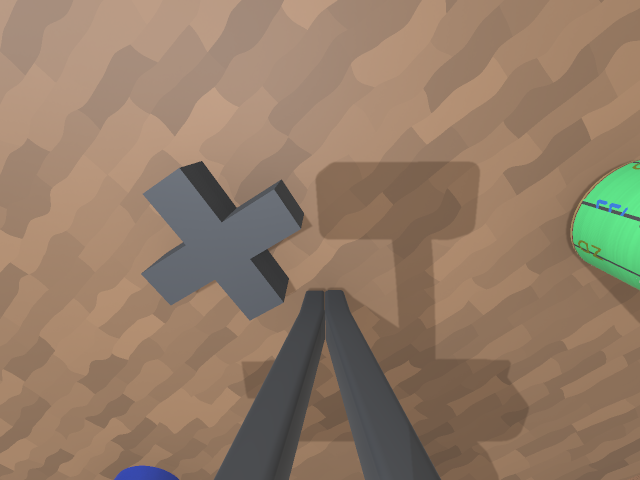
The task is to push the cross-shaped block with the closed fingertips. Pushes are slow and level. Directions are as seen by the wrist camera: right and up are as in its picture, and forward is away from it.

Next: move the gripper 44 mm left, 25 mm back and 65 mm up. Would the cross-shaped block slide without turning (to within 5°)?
No

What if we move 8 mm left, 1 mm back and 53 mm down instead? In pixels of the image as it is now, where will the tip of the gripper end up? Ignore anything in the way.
(309, 408)
